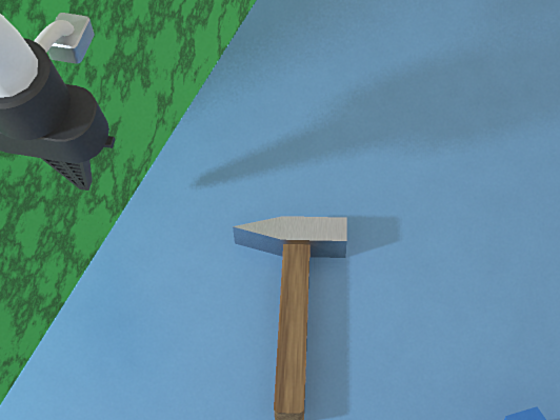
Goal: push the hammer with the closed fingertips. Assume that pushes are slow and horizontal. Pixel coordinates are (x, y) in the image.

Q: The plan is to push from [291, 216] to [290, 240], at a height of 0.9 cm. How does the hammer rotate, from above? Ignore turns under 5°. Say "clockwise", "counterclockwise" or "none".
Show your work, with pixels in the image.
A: In the image, it goes mostly down.
The center of mass is at [300, 244].
The push's line passes left of the center of mass.
Pushing down, left of the center of mass, turns it counterclockwise.
Answer: counterclockwise
